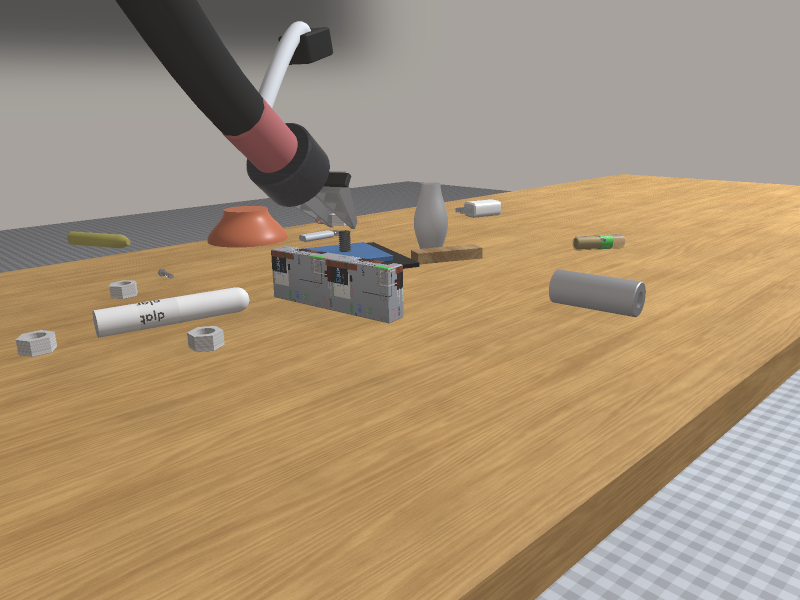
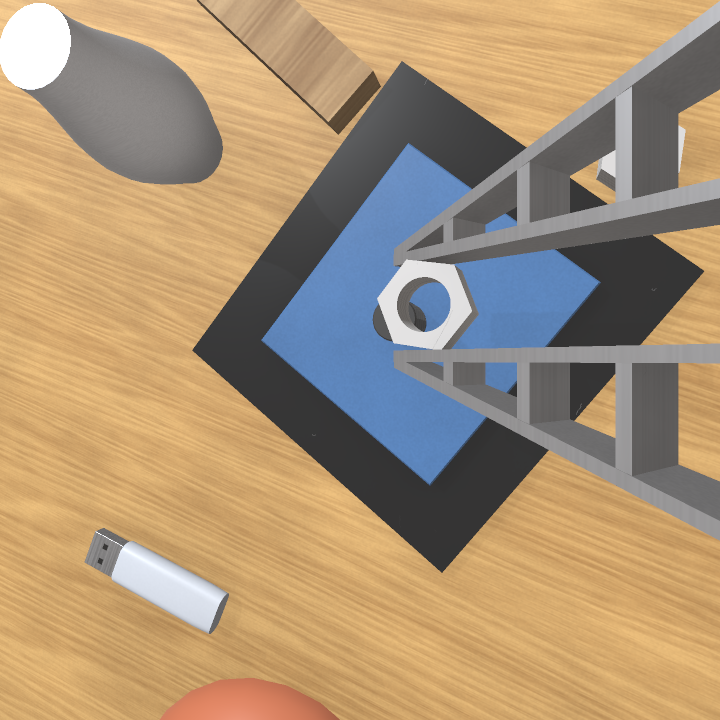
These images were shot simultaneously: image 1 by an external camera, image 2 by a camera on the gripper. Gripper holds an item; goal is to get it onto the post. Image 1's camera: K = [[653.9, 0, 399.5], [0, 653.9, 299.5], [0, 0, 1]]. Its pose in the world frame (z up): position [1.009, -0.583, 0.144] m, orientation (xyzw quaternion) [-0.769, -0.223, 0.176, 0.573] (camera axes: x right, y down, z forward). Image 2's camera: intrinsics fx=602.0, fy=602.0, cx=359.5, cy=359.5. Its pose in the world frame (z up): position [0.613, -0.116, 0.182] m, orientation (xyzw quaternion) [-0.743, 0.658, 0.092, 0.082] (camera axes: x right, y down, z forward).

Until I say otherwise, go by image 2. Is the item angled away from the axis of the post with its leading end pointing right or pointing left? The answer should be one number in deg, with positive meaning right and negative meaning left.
5

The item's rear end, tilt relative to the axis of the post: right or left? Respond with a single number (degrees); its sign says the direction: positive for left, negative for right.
5

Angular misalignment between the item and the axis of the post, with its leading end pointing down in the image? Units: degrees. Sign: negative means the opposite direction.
0

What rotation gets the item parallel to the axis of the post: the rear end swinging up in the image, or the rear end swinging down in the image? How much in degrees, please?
0°

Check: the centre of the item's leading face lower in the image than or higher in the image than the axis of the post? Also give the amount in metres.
higher, 0.0019 m
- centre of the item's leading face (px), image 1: (339, 225)
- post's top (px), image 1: (344, 231)
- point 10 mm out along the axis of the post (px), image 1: (344, 221)
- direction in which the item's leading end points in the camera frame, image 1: [-0.03, 0.98, 0.20]
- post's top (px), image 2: (394, 318)
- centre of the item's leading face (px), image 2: (433, 308)
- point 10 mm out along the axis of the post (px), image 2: (386, 316)
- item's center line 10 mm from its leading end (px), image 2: (423, 304)
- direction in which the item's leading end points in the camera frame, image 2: [0.34, 0.00, 0.94]
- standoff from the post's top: 0.0080 m
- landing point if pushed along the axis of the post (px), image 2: (437, 310)
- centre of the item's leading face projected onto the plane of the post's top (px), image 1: (340, 233)

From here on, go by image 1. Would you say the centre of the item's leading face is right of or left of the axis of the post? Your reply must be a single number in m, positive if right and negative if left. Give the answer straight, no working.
-0.0042
